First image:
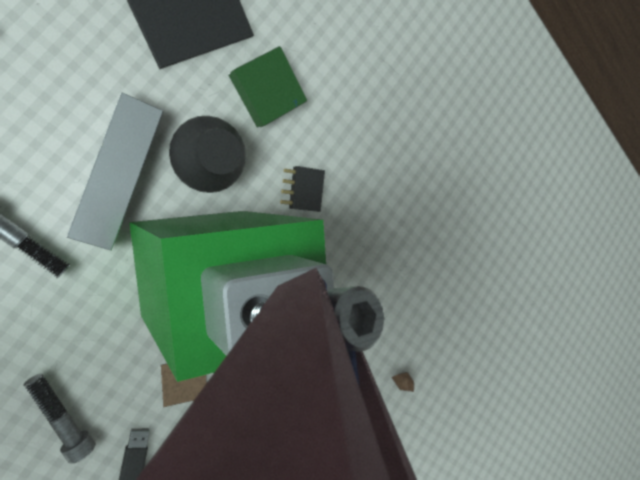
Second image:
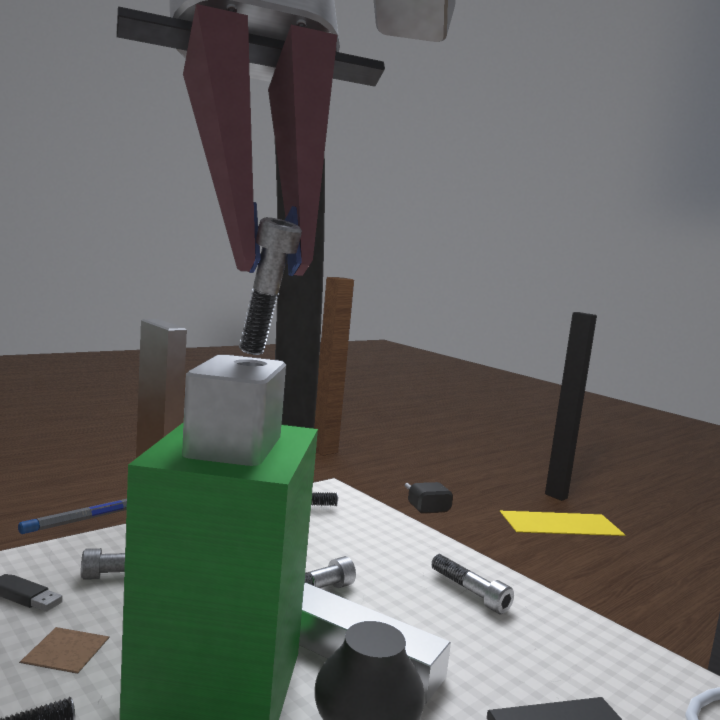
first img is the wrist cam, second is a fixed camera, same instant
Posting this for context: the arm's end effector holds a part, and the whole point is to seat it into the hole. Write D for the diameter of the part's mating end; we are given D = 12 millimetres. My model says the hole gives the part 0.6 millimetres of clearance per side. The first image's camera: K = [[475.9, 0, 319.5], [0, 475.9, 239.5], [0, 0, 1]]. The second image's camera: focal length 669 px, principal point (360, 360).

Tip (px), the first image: (263, 317)
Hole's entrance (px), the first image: (258, 313)
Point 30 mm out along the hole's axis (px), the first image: (288, 332)
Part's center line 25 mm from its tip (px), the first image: (297, 317)
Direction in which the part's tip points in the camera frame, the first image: [-0.57, 0.13, 0.82]
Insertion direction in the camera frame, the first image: [-0.46, -0.09, 0.88]
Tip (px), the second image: (251, 349)
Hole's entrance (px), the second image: (250, 362)
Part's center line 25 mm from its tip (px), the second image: (263, 299)
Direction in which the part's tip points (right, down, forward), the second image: [-0.27, 0.90, 0.33]
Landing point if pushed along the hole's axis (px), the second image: (250, 362)
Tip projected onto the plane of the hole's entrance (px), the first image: (258, 313)

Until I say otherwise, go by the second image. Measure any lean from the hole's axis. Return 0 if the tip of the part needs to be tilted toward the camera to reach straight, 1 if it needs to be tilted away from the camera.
0

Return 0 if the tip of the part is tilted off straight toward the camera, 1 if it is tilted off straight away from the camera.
1

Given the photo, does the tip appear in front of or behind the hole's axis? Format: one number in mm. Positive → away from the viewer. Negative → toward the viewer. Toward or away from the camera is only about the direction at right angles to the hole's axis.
0

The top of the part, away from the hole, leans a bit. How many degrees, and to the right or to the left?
9° to the right

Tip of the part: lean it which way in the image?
Right
